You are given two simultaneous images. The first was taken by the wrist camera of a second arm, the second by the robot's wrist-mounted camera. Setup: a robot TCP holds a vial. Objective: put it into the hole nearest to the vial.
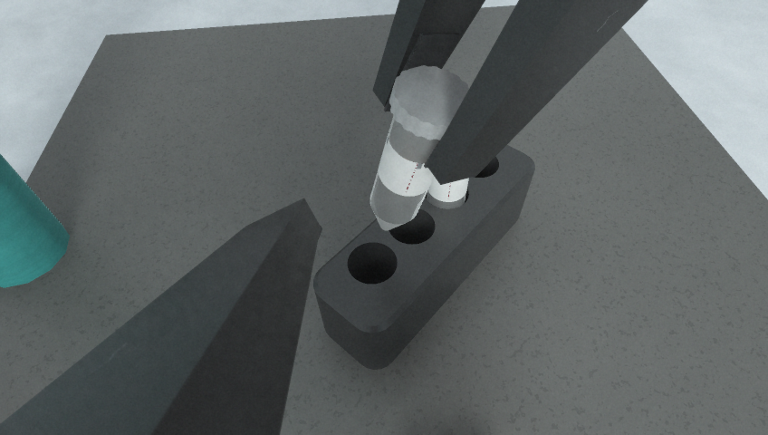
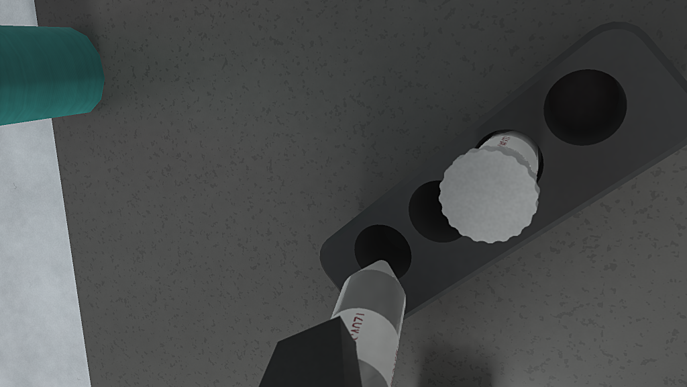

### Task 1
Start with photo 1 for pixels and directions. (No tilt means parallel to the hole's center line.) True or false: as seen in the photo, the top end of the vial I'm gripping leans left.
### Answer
False
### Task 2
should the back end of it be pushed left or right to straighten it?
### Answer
left
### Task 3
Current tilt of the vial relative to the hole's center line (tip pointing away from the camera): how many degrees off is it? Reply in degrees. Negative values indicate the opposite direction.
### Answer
+8
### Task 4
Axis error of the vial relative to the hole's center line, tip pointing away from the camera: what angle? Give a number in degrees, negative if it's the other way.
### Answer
+8
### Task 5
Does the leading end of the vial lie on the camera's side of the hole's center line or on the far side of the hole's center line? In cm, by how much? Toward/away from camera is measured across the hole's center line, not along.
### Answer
far side, 0.42 cm
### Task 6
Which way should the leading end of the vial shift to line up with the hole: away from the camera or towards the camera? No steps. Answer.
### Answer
towards
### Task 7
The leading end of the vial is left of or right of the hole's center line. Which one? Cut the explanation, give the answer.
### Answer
right
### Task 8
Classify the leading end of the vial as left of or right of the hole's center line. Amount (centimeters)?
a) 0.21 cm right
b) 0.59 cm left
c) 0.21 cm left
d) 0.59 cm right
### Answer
d
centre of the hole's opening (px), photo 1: (372, 262)
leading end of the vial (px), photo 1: (385, 225)
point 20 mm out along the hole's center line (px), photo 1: (370, 232)
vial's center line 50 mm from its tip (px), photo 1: (419, 137)
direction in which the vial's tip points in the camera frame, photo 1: [-0.18, 0.52, 0.83]
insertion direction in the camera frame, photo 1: [0.03, 0.63, 0.77]
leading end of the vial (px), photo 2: (382, 266)
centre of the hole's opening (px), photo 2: (382, 253)
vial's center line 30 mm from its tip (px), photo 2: (364, 331)
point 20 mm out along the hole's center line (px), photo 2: (360, 277)
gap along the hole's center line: 1.82 cm
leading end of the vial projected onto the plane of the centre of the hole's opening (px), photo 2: (400, 245)
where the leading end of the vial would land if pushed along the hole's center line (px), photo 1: (386, 253)
